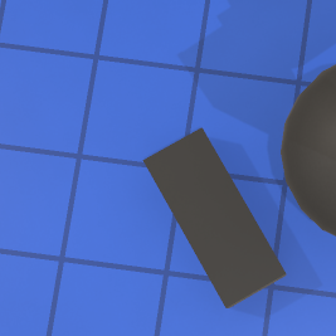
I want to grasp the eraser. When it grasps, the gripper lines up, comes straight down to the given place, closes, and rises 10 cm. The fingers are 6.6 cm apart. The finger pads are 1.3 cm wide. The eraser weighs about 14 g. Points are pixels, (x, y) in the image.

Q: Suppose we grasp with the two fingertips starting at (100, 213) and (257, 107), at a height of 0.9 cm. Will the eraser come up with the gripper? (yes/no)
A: yes
